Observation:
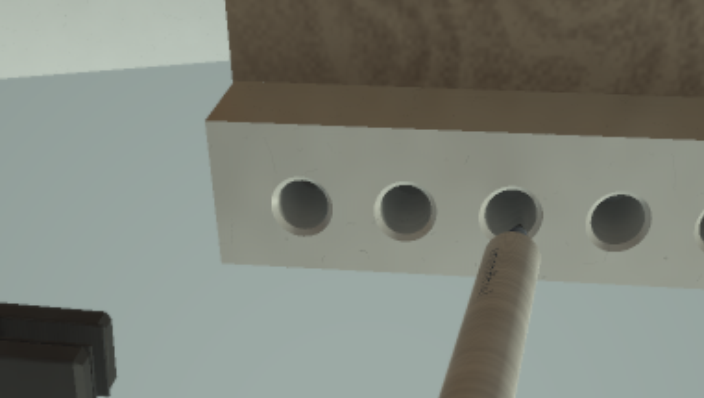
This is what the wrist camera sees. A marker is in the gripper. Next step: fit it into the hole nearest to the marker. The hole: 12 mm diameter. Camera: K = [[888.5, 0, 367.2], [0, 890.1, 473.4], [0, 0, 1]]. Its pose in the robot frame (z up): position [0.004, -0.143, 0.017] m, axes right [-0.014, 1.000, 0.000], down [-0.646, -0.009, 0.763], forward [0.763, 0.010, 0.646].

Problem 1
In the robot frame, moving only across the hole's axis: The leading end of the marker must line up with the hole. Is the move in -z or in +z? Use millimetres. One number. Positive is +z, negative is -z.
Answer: 3.1
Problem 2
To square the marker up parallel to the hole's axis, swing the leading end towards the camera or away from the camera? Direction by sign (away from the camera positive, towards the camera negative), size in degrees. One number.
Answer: -3
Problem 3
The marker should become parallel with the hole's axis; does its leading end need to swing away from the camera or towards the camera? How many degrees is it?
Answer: Towards, 3°
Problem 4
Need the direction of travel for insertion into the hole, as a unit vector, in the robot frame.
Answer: [0.99, 0.13, 0.00]
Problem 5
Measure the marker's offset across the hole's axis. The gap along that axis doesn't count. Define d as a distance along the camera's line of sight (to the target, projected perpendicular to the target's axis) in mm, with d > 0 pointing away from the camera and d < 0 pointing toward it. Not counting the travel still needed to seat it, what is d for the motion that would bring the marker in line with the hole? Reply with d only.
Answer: 2.9
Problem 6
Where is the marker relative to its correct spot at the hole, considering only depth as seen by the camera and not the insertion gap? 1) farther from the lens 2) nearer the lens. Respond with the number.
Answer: 2
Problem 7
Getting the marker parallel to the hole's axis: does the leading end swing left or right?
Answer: Left
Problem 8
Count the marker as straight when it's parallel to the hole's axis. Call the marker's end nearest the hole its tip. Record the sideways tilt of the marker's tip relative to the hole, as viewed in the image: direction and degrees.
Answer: Right, 6°
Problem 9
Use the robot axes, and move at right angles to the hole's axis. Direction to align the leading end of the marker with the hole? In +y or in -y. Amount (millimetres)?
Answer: -y, 1.5 mm
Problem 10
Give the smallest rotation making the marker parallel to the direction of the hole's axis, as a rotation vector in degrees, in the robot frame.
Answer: [0, 3, -7]
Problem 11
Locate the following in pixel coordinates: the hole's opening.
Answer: (510, 217)
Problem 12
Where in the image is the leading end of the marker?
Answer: (519, 226)
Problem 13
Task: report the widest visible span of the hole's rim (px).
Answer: 53 px
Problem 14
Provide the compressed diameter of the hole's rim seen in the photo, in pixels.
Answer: 49 px
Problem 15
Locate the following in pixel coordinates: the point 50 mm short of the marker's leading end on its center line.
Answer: (492, 336)
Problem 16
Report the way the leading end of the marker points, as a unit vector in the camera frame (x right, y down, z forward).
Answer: [0.23, -0.59, 0.77]
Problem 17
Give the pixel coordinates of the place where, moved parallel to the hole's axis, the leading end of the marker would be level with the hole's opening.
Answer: (518, 204)
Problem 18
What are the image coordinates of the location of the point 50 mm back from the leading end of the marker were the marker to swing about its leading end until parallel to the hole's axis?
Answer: (524, 350)
